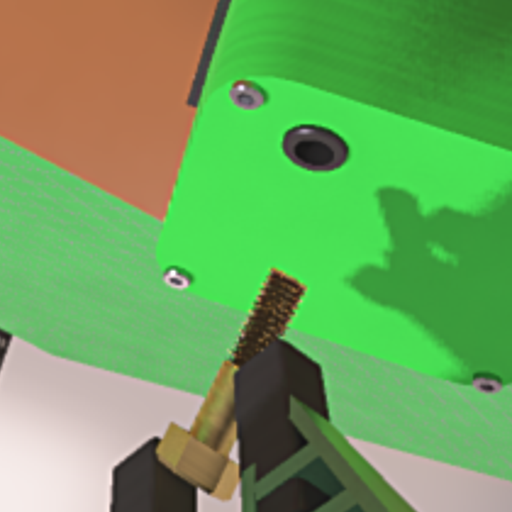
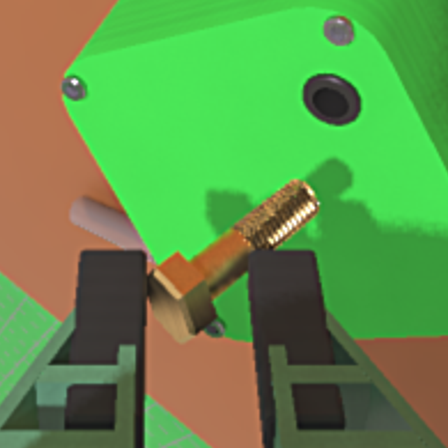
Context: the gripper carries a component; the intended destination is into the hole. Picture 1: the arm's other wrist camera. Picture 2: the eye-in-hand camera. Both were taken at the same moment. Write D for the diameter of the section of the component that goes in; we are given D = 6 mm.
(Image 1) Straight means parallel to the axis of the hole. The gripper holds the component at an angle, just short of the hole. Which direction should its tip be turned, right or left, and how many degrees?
Left, 16 degrees

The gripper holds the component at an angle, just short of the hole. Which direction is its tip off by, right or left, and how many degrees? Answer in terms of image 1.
Right, 16 degrees

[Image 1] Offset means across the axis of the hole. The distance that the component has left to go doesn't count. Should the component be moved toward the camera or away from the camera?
away from the camera

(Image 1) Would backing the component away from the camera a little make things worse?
No

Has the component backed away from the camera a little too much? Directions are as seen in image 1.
No

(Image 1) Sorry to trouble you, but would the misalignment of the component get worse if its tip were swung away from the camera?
No

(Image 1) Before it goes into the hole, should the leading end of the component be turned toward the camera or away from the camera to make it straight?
away
